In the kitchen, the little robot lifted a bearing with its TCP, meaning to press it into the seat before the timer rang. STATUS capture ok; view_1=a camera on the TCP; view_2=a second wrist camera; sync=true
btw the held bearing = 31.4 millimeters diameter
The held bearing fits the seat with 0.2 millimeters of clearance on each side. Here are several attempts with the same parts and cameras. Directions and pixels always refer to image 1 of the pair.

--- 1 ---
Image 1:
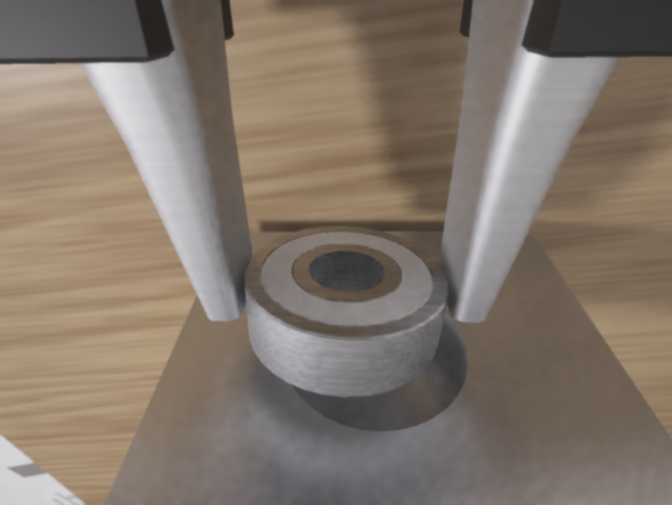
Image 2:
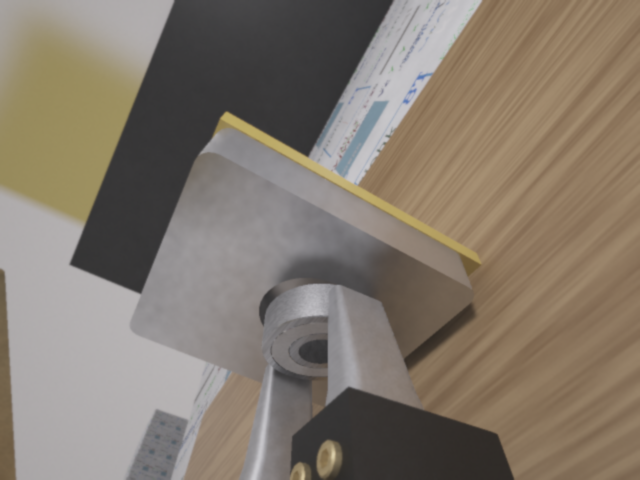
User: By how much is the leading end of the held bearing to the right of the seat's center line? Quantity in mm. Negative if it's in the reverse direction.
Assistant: -5.3
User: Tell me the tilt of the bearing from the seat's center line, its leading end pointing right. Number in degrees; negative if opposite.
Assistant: -3
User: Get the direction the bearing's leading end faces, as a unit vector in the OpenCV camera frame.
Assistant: [-0.04, 0.87, 0.50]

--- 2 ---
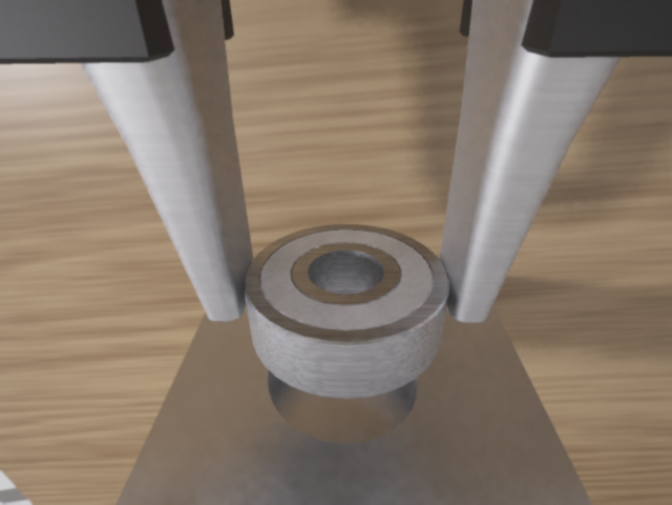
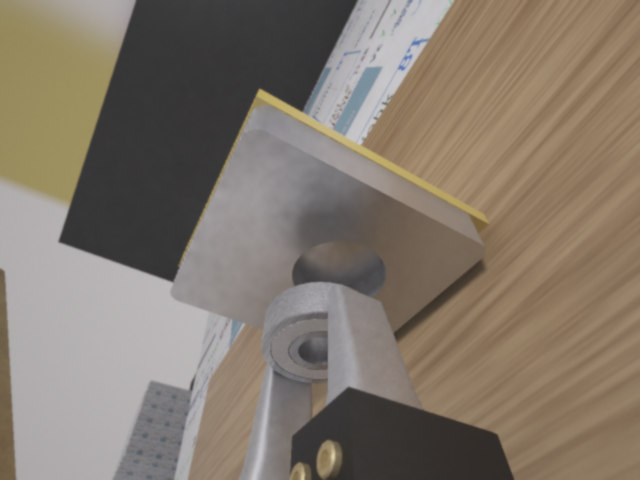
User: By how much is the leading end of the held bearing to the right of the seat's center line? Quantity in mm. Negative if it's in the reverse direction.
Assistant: 0.0
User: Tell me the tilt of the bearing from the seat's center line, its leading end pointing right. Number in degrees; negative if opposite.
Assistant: 3
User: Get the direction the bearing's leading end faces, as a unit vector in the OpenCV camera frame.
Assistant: [0.01, 0.85, 0.53]

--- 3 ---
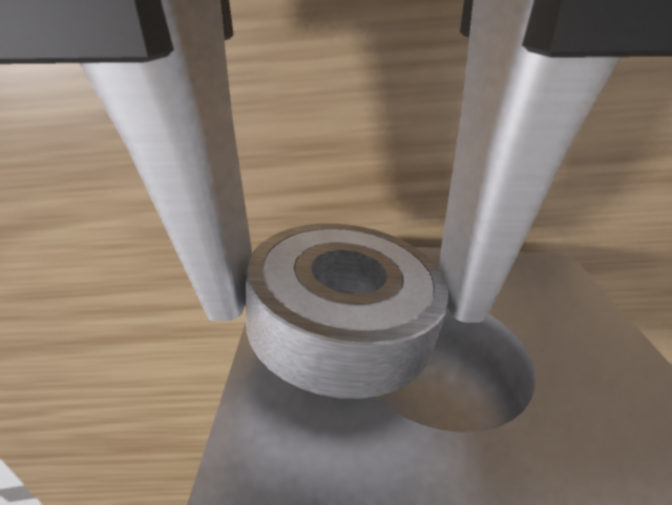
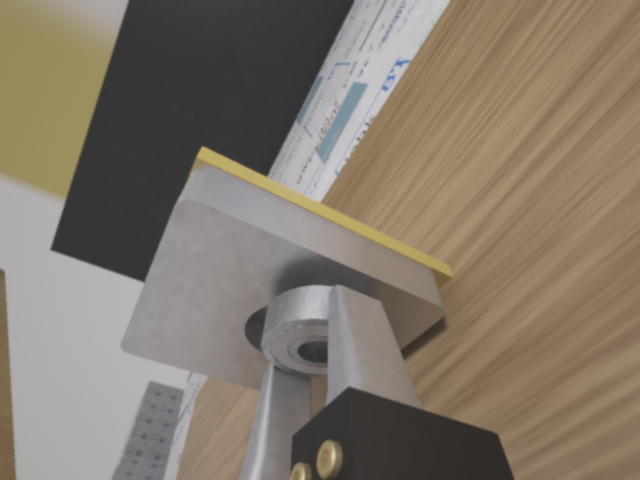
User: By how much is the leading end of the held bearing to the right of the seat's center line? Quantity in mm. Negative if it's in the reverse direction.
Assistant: -17.1
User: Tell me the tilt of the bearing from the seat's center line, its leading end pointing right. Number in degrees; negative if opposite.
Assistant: -5
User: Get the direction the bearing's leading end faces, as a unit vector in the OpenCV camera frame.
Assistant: [-0.12, 0.84, 0.52]
